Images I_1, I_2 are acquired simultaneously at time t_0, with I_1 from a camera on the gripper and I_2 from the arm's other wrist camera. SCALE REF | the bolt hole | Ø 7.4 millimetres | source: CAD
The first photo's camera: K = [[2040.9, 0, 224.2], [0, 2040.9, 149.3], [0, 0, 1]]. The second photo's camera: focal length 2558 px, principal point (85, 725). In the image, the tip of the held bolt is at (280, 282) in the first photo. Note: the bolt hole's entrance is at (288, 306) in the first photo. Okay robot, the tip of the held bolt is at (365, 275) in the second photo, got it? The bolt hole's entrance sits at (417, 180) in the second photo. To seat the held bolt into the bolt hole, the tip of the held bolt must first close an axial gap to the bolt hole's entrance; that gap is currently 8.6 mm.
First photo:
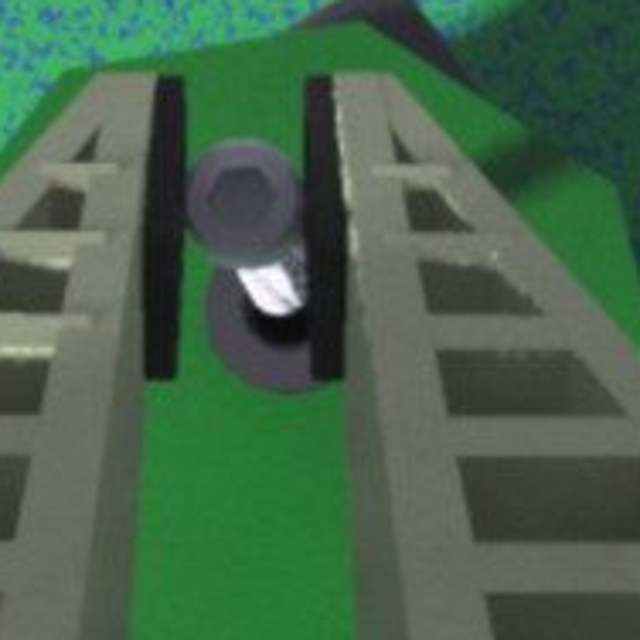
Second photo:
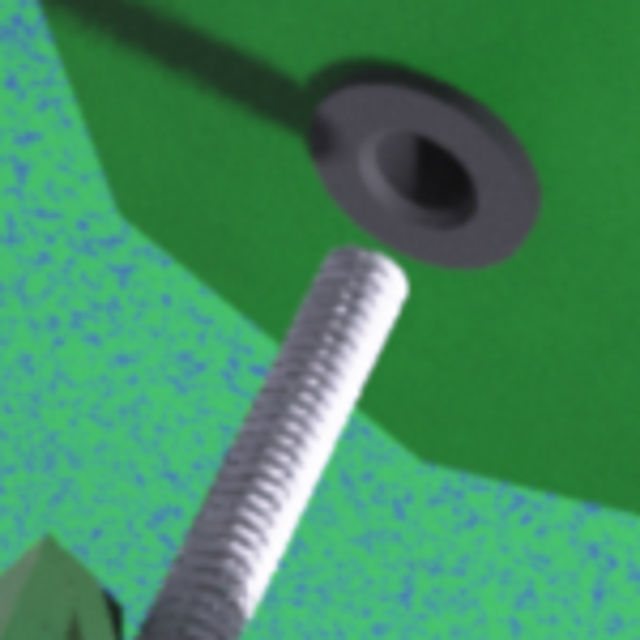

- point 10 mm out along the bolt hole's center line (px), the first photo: (287, 280)
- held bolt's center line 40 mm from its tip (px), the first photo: (244, 205)
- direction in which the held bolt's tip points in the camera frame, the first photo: [0.09, 0.21, 0.97]
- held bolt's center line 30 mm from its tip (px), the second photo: (196, 619)
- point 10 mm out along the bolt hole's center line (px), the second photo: (350, 283)
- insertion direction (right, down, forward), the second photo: [0.50, -0.77, 0.39]
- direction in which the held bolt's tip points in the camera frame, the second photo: [0.40, -0.79, 0.47]
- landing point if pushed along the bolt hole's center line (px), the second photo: (422, 187)
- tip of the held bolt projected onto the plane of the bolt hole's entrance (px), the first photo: (281, 305)
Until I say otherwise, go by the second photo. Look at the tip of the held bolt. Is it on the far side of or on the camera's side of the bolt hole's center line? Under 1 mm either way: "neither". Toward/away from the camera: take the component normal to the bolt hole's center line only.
neither
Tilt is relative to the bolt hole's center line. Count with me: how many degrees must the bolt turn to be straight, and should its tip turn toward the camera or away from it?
5 degrees, toward the camera.
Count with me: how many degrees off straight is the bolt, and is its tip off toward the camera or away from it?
5 degrees, away from the camera.
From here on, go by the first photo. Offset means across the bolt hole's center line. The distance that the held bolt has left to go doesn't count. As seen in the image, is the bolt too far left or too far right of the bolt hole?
Too far left
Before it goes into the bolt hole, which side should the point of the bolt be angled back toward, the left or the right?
It should be angled back toward the left.
